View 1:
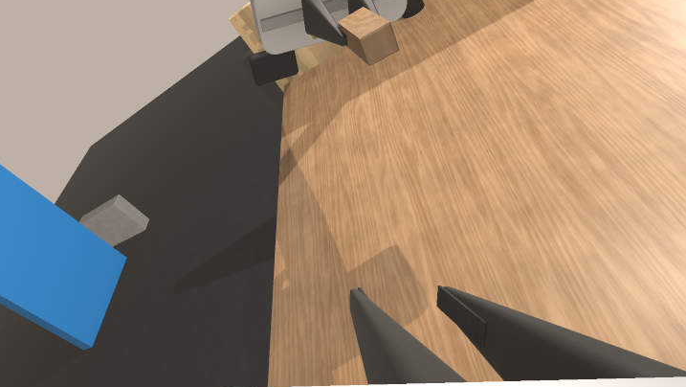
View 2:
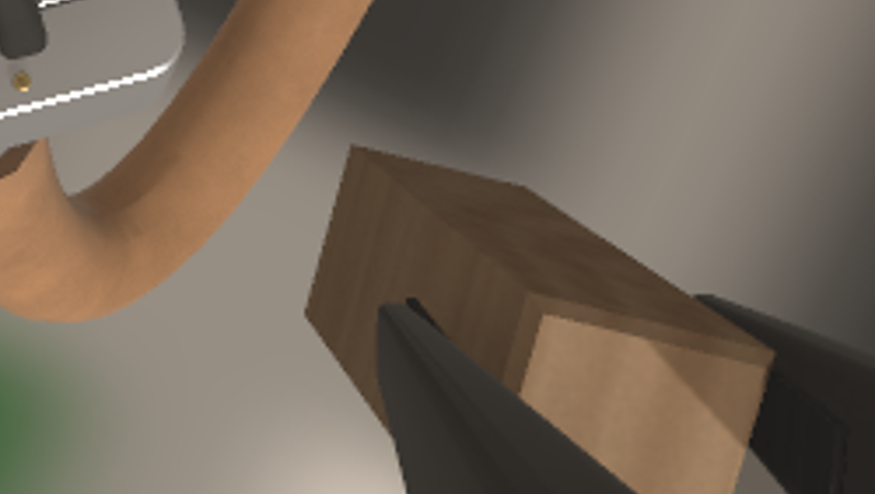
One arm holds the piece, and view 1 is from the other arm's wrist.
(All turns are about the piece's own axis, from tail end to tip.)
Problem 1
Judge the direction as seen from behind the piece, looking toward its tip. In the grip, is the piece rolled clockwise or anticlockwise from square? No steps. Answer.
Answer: Clockwise
